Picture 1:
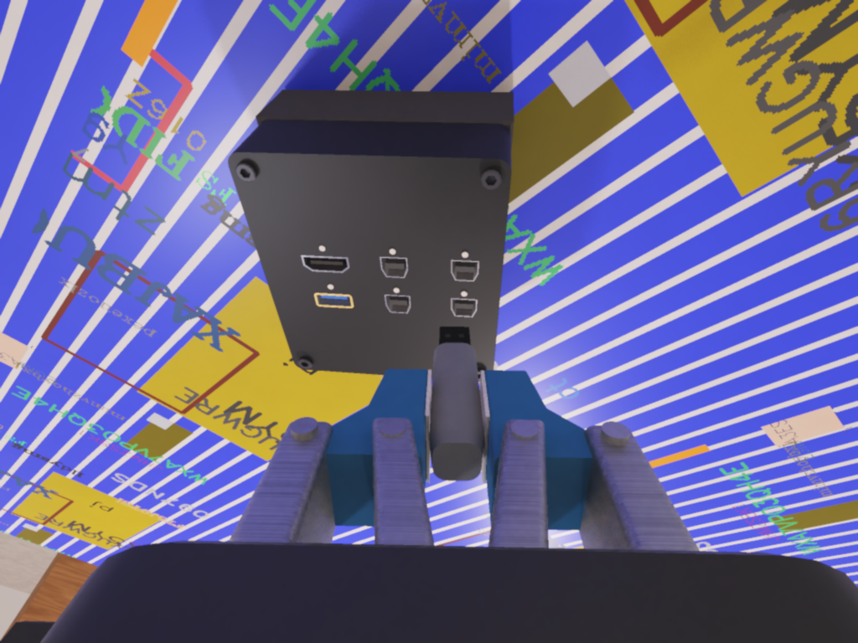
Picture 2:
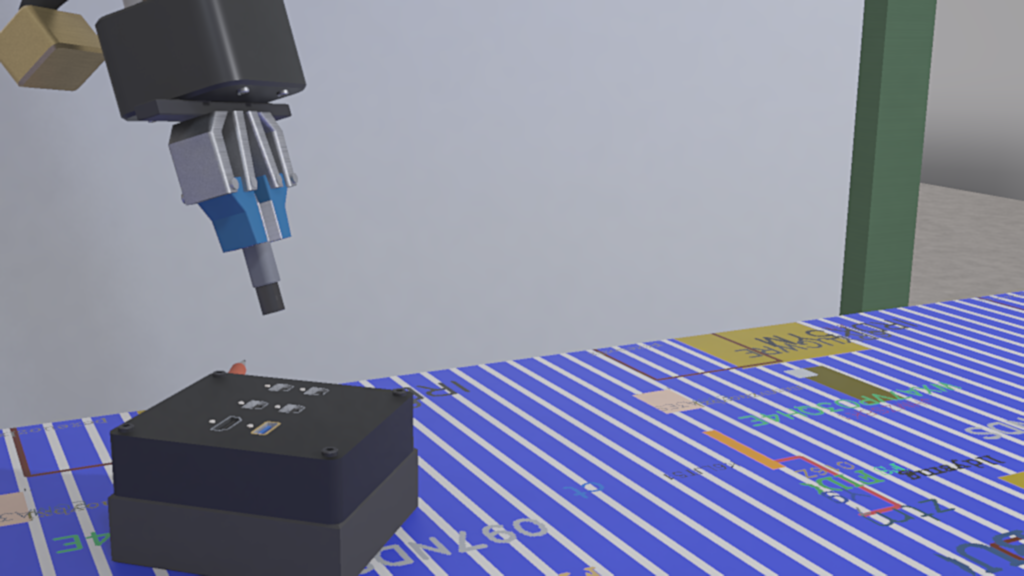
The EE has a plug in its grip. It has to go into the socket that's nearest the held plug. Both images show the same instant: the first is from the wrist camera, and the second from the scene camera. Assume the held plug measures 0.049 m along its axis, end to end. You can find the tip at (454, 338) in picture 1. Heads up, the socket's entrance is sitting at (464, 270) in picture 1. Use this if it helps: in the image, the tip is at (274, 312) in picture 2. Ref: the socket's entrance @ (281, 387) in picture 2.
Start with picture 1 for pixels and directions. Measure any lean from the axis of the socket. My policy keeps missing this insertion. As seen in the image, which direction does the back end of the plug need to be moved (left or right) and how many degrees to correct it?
Left, 4 degrees
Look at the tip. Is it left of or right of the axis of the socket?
Left
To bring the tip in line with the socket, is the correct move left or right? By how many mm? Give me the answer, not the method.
Right, 0.9 mm
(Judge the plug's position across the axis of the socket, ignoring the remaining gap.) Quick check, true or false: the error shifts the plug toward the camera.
True
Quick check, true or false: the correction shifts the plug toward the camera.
False
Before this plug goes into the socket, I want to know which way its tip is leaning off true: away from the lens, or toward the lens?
Away from the lens
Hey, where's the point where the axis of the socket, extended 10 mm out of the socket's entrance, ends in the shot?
(462, 290)
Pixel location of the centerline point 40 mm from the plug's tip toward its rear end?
(456, 429)
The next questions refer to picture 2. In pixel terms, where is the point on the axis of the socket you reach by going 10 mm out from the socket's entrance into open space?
(281, 365)
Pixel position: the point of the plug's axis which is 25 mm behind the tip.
(258, 254)
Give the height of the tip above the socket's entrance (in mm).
32.9 mm
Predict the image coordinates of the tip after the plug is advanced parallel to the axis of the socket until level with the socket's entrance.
(277, 388)
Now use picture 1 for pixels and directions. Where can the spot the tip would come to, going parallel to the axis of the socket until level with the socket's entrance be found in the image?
(462, 266)
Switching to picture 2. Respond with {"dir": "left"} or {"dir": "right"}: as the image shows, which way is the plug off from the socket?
{"dir": "left"}
